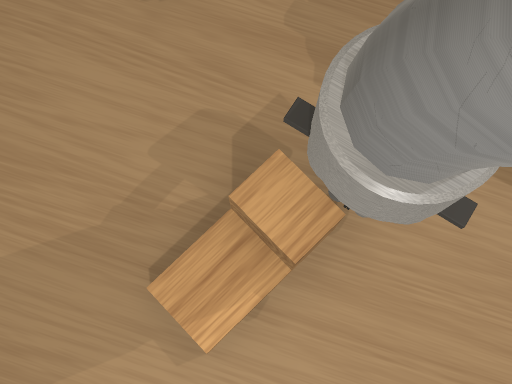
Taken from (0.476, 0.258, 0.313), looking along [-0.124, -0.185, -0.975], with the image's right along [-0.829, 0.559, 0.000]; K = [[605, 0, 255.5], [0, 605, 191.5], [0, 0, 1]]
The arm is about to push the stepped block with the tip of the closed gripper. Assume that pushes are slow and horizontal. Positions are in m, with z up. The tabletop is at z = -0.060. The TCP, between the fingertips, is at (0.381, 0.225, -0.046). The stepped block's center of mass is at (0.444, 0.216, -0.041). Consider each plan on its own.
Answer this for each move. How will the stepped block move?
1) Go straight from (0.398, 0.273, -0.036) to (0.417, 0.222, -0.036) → It slides, and turns counterclockwise by about 25° (seen from above).
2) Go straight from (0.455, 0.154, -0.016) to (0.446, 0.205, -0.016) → It slides along with almost no turn.
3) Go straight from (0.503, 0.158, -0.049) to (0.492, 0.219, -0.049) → It slides, and turns counterclockwise by about 30° (seen from above).
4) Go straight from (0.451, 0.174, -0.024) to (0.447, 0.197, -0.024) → It slides along with almost no turn.
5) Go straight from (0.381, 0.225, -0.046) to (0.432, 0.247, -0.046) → It slides, and turns clockwise by about 30° (seen from above).
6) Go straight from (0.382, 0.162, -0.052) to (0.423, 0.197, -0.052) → It slides along with almost no turn.
